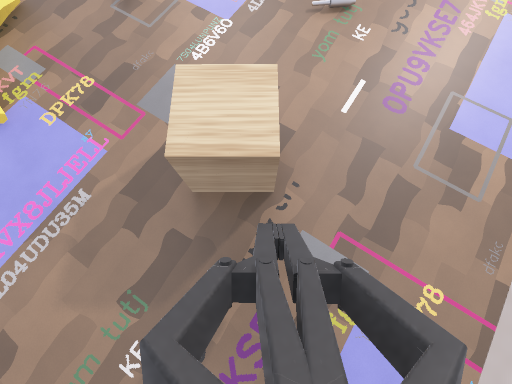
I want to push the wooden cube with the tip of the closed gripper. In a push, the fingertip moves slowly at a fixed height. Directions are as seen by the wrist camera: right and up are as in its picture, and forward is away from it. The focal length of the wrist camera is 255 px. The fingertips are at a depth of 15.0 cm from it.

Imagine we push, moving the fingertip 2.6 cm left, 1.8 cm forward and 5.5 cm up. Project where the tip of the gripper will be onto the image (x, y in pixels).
[234, 145]

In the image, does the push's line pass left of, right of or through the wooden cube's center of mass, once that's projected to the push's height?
Through it

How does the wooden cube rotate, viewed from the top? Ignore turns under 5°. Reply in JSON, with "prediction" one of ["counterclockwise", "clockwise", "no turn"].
{"prediction": "no turn"}

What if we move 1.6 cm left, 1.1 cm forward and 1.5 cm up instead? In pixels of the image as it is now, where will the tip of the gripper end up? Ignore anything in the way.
[249, 206]

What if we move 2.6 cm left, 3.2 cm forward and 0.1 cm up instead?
[236, 224]

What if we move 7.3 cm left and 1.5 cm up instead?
[152, 208]

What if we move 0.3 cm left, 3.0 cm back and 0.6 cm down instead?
[275, 255]

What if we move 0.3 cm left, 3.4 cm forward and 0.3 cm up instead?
[268, 222]

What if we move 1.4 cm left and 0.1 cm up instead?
[252, 232]
